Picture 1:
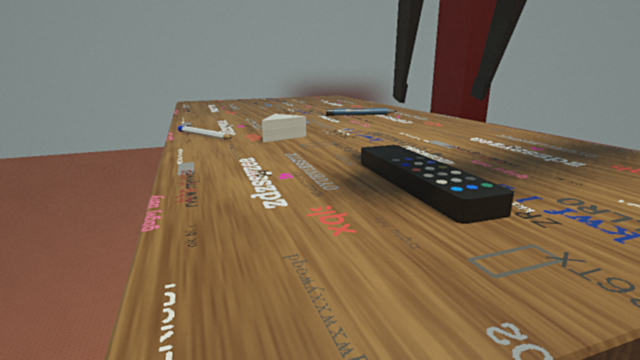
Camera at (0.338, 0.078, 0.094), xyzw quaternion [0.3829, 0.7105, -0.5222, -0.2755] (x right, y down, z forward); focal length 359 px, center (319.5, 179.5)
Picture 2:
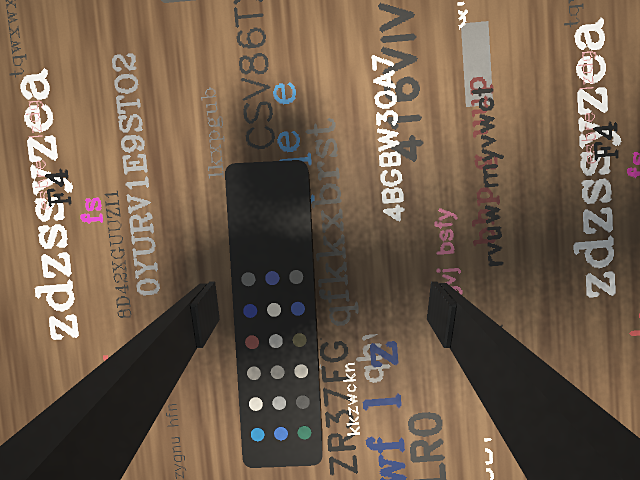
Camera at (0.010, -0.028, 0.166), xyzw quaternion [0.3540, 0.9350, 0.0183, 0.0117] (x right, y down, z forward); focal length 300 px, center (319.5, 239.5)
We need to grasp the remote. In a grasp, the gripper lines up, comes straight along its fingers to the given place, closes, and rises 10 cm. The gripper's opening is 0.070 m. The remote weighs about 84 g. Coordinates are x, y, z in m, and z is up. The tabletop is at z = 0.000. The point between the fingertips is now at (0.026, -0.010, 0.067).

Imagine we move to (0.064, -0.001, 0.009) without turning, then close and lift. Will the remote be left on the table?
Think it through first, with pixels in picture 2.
Open fingertips: (213, 334) and (345, 334)
Their height above the table: 0.009 m
Way in: clear.
The fingers overlap it by 0.009 m from their tips.
Width at the pads: 0.041 m
Once gripped, the pads press on it head-on.
Weight: about 84 g
Center of mass: (277, 312)
The pads can hold that.
Answer: No

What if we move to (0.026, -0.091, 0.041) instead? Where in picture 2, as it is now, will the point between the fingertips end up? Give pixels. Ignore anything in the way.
(191, 138)

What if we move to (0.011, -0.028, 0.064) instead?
(319, 229)
